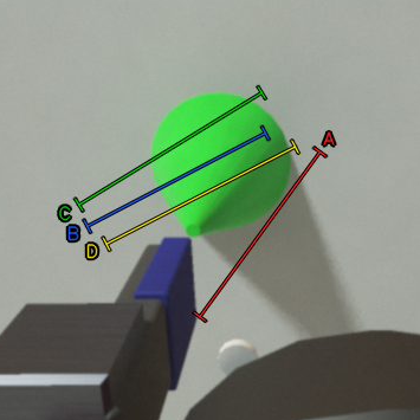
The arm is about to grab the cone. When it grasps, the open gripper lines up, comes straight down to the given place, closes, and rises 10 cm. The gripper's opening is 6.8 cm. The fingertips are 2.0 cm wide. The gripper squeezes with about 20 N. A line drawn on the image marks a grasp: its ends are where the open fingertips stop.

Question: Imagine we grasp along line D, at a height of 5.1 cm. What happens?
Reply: It's held firmly, and lifts cleanly.
